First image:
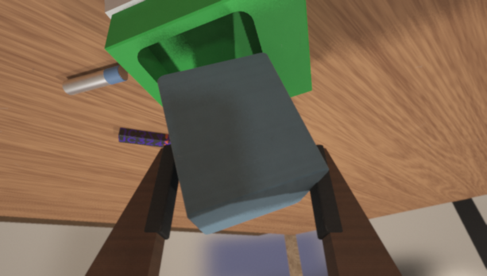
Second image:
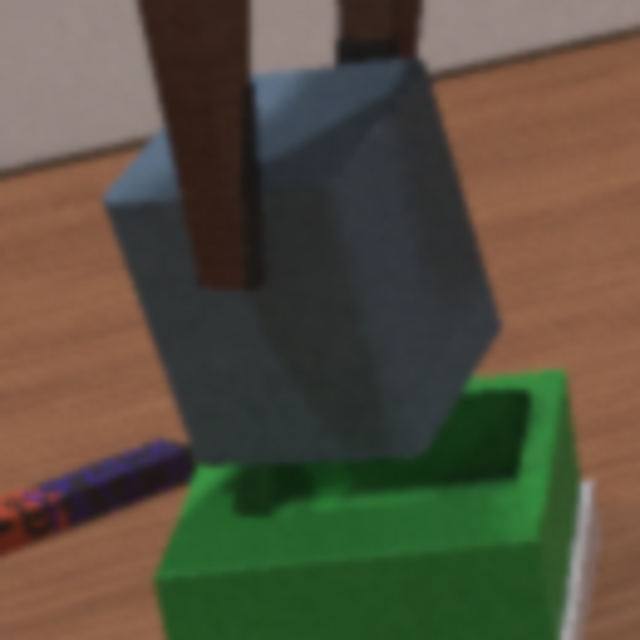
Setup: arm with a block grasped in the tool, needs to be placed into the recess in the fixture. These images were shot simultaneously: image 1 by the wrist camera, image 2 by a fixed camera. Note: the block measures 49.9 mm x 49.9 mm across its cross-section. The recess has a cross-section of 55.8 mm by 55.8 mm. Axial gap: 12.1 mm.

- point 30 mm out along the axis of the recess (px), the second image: x=362, y=306
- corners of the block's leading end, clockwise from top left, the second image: x=287, y=337, x=505, y=323, x=420, y=457, x=193, y=467
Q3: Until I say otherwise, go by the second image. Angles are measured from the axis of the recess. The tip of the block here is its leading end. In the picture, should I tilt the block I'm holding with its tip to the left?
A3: Yes
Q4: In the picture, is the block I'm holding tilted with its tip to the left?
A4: No
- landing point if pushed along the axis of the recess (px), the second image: x=360, y=452
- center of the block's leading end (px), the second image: x=351, y=395
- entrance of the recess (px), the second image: x=385, y=450
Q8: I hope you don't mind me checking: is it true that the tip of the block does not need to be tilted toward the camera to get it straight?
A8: No
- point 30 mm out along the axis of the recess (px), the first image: x=219, y=121
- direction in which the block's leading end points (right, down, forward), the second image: [0.27, 0.79, 0.55]
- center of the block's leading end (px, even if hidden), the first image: x=218, y=99
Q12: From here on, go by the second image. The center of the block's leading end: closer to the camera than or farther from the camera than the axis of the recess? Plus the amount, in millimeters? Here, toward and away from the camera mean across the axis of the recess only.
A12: farther, 1.3 mm
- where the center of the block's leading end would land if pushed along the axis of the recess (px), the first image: x=215, y=82
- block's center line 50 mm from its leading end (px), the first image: x=251, y=189
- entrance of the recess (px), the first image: x=213, y=75
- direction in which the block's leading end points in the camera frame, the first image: [-0.32, -0.84, 0.44]
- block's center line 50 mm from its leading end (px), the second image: x=277, y=166
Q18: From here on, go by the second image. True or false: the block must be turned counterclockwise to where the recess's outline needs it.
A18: True
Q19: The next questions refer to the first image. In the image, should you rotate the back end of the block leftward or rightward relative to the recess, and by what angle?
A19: Leftward, 9.7°
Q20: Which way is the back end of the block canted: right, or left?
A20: It's canted right.
